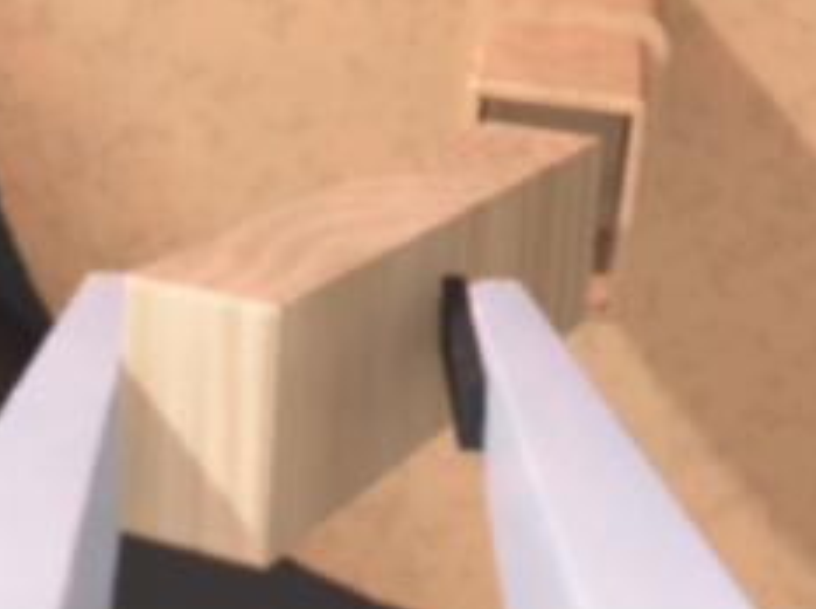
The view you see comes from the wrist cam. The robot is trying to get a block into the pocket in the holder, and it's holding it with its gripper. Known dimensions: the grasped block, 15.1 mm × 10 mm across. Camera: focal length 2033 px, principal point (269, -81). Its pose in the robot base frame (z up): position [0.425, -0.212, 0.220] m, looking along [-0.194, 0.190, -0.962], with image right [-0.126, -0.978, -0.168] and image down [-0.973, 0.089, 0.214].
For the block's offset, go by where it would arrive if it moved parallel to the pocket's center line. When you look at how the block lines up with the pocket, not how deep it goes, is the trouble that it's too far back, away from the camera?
No
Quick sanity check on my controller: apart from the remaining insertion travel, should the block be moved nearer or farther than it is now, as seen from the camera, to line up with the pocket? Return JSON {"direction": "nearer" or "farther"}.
{"direction": "farther"}
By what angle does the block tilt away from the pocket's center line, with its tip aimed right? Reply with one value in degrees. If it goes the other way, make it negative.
18
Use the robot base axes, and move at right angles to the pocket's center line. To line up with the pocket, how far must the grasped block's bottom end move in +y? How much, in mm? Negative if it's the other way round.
-0.1
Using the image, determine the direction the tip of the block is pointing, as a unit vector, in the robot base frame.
[-0.17, -0.27, -0.95]
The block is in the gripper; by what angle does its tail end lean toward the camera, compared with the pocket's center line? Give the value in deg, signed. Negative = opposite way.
7
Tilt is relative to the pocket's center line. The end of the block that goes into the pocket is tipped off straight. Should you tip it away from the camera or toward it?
toward
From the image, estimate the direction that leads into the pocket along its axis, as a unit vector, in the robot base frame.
[0.00, 0.00, -1.00]
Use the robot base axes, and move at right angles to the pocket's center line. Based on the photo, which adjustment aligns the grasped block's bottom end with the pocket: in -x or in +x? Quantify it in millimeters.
-x, 1.3 mm
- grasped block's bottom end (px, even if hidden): (538, 218)
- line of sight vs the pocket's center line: 20°
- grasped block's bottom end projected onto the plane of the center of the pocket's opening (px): (542, 190)
